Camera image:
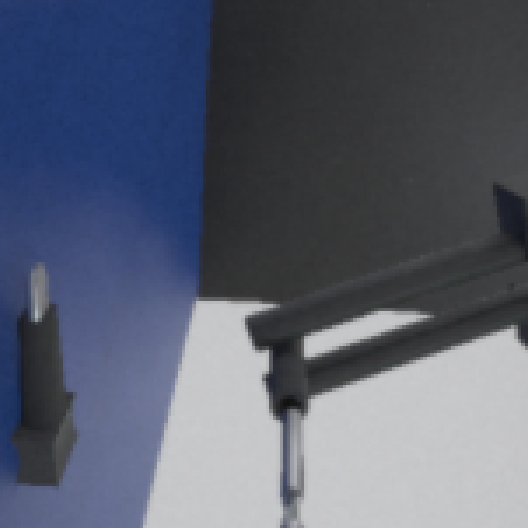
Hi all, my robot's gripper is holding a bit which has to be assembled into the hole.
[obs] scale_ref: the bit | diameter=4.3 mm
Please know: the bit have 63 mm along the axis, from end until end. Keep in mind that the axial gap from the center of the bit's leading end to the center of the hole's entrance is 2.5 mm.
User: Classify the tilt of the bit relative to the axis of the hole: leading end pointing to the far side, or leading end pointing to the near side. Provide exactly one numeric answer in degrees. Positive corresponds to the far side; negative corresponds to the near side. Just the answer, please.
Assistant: -1
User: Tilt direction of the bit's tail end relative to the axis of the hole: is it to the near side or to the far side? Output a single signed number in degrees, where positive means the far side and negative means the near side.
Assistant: +1
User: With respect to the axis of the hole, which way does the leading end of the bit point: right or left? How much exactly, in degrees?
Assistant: 1° right
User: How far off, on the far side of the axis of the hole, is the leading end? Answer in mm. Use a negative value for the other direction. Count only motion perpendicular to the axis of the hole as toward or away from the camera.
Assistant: +1.2
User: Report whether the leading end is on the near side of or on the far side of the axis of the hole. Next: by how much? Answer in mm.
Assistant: 1.2 mm to the far side
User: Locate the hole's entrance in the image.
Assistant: [289, 406]
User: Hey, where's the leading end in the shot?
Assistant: [291, 417]
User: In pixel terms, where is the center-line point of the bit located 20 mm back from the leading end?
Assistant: [292, 471]
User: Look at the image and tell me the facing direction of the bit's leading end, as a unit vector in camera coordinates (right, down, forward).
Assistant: [-0.01, -0.49, 0.87]
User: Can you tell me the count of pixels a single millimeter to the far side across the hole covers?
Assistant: 4.2
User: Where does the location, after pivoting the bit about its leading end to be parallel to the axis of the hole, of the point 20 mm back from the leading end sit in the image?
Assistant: [294, 469]
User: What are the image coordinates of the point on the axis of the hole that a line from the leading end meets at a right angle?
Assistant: [289, 412]
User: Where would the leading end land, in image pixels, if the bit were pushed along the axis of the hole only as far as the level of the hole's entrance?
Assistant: [291, 411]
